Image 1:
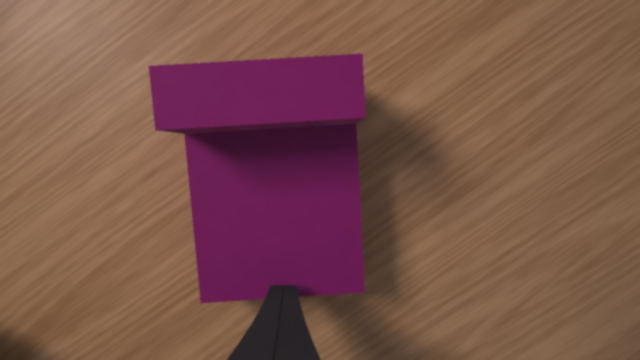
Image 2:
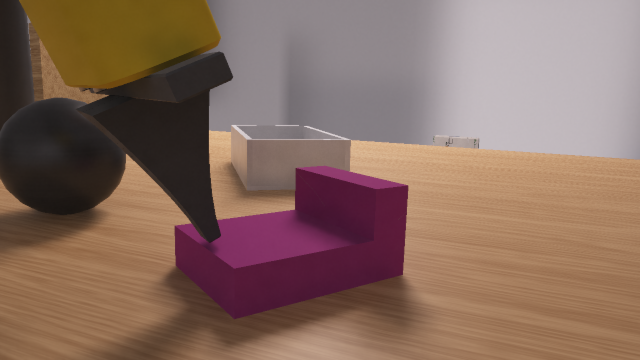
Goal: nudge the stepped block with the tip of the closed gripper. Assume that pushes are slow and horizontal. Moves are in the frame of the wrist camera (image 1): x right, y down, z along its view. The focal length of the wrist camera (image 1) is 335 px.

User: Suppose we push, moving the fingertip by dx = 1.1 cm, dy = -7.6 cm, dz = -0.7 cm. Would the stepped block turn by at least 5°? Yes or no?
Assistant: Yes

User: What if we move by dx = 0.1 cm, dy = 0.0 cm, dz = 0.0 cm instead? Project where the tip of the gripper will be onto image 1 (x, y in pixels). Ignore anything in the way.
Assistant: (287, 289)

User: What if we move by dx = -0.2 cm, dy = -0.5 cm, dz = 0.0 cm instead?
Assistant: (276, 273)
